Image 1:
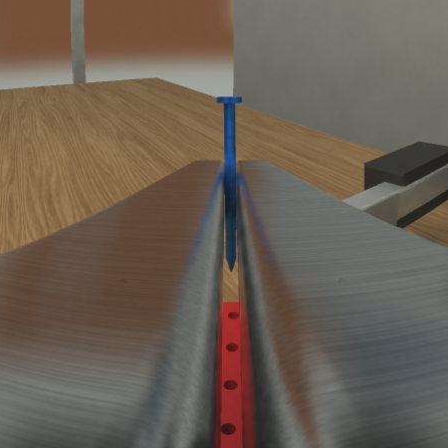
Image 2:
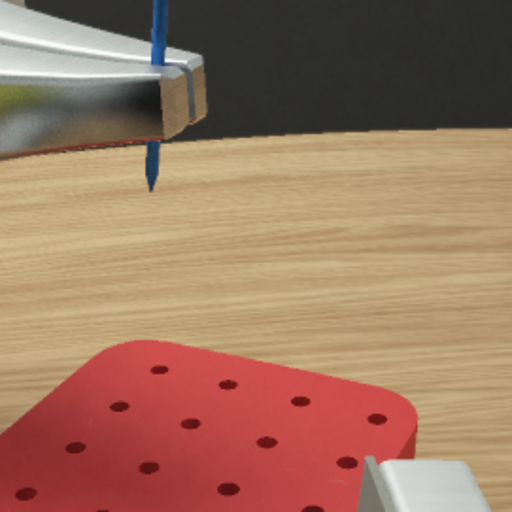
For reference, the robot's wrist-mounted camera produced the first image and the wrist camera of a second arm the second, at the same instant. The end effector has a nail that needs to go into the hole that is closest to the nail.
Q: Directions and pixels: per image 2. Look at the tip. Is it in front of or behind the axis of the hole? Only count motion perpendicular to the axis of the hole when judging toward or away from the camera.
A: Behind
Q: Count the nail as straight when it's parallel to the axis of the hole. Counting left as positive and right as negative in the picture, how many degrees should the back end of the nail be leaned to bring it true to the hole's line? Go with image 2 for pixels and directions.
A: 7.3°
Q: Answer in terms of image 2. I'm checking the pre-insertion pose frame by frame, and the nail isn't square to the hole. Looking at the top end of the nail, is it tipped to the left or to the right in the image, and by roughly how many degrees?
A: To the right, about 7.3°
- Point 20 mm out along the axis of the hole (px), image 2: x=184, y=322
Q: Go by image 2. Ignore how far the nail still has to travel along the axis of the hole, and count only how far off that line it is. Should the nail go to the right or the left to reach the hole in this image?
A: The right
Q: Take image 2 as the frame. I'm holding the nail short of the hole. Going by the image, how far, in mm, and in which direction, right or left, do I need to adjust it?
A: 3.8 mm, right
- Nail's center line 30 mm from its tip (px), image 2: x=160, y=8
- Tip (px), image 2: x=150, y=192
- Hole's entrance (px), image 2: x=190, y=423
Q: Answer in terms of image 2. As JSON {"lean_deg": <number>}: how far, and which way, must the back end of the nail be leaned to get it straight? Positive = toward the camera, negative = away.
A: {"lean_deg": -3.3}
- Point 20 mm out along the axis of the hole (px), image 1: x=230, y=335
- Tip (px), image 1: x=231, y=271
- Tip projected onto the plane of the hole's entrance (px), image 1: x=230, y=396
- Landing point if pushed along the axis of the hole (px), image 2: x=169, y=419
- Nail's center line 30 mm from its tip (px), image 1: x=229, y=121
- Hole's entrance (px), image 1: x=230, y=384
